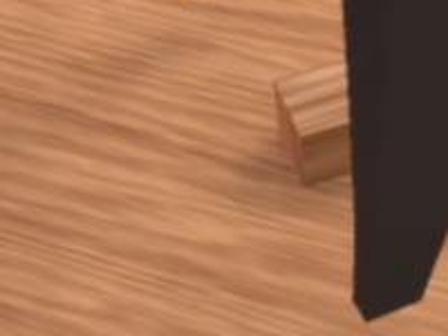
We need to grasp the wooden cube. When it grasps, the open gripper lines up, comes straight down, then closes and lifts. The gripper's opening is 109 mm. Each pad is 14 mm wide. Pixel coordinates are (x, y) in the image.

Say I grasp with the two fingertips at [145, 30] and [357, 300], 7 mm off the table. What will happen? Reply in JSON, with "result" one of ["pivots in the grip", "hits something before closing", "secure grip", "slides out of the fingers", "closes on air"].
{"result": "closes on air"}
